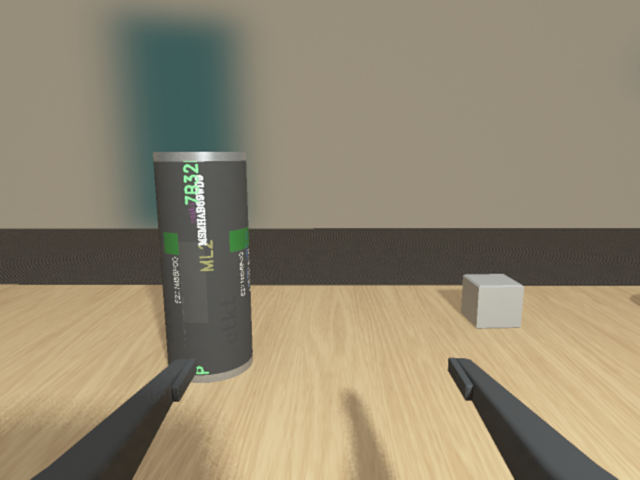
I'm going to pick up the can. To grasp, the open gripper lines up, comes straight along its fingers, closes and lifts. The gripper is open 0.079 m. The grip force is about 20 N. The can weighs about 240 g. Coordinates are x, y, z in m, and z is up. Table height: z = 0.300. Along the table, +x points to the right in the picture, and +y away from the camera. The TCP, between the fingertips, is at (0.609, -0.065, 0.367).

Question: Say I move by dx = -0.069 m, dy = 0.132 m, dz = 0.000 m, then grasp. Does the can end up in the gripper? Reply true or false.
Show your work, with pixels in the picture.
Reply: Open fingertips: (141, 265) and (271, 265)
Their height above the table: 0.067 m
Way in: clear.
The fingers overlap it by 0.019 m from their tips.
Width at the pads: 0.049 m
Once gripped, the pads press on it about 20° from head-on.
Weight: about 240 g
Center of mass: (206, 262)
The pads can hold that.
Answer: true
